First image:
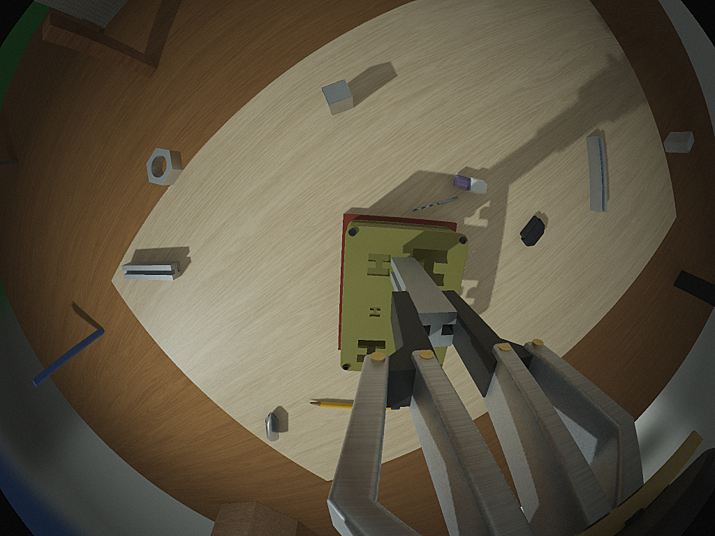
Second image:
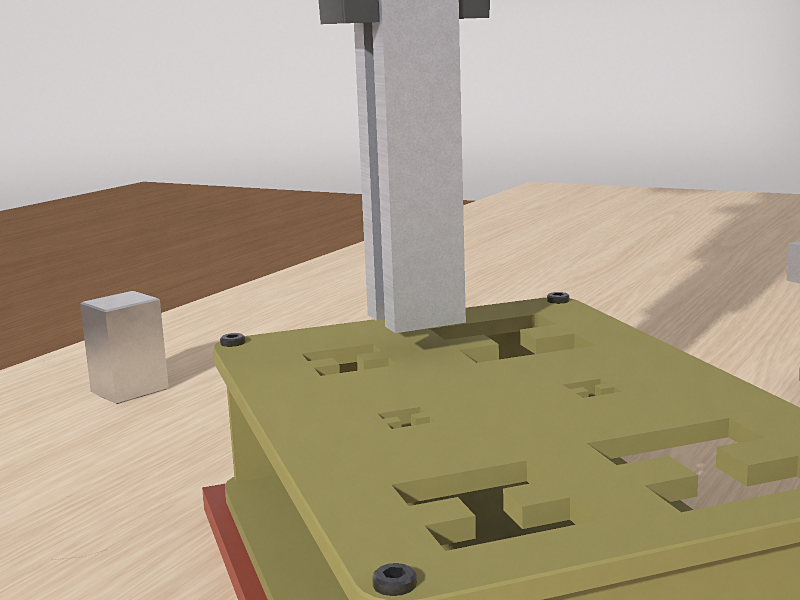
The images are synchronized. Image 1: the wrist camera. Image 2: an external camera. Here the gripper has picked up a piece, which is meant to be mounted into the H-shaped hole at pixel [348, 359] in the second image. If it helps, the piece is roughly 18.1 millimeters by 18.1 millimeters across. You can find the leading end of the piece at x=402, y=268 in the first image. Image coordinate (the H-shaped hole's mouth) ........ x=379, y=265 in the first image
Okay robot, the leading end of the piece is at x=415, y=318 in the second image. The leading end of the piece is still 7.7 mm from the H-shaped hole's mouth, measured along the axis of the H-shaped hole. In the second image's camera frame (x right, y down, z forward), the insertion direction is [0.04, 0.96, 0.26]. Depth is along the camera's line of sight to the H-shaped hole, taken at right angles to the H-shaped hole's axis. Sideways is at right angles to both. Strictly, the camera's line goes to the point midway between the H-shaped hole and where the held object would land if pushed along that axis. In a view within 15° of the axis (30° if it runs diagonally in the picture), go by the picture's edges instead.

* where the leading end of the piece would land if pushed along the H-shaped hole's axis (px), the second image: x=416, y=349
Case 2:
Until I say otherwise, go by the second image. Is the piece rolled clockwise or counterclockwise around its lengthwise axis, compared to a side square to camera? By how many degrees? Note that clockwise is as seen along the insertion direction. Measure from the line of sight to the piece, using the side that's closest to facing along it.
22° counterclockwise
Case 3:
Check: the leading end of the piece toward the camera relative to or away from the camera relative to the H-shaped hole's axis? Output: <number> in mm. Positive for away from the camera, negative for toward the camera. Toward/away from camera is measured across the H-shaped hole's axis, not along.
5.6
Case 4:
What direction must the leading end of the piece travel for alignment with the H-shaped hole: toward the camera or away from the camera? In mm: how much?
5.6 mm toward
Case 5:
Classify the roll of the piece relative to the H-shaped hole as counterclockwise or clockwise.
counterclockwise
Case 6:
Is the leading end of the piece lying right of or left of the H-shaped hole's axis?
right
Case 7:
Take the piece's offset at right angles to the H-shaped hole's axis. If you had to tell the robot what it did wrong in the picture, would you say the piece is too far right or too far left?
I'd say it's too far right.
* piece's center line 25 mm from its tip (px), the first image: x=408, y=278
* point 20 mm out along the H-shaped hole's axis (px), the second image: x=343, y=277
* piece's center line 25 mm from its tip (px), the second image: x=412, y=216
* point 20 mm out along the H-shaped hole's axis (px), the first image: x=381, y=272
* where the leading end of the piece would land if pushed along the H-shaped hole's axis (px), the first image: x=400, y=265
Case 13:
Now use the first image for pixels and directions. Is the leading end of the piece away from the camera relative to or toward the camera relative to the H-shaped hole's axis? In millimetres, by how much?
7.8 mm away
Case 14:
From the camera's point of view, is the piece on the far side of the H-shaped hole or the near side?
The far side
